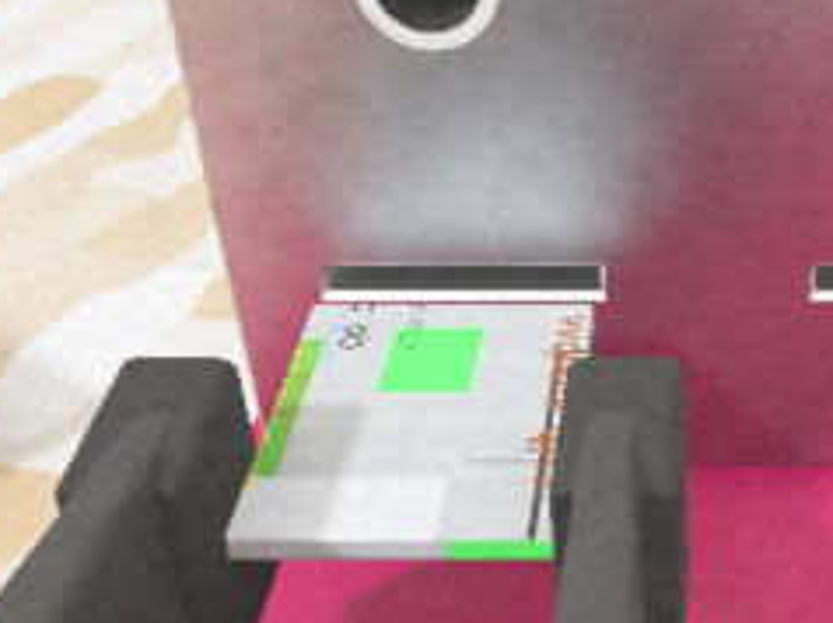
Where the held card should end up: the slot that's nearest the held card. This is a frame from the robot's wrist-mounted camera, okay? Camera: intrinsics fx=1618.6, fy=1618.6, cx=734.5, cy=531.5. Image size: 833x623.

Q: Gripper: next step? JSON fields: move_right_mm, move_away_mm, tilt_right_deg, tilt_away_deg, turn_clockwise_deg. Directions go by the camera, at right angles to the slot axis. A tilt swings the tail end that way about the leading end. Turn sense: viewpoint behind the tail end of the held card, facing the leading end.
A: {"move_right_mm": -0.1, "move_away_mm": -0.3, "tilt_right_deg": 0, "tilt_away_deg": 0, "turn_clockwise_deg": 0}
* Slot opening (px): [462, 281]
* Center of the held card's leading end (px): [454, 314]
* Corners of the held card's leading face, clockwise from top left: [314, 304], [592, 304], [593, 324], [318, 324]
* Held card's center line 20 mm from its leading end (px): [420, 450]
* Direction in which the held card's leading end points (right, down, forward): [0.00, -0.63, 0.78]
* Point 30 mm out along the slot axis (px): [409, 486]
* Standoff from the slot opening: 5 mm
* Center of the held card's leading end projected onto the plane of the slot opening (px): [462, 284]
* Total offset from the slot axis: 0 mm
